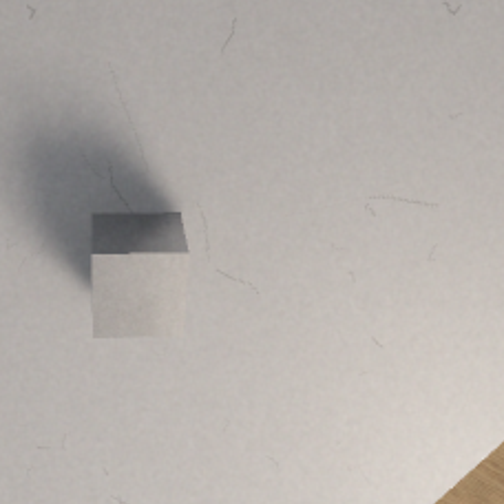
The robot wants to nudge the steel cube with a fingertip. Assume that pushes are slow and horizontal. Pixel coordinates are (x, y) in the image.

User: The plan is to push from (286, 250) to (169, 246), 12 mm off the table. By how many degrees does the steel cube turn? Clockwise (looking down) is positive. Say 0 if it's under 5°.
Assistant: -23
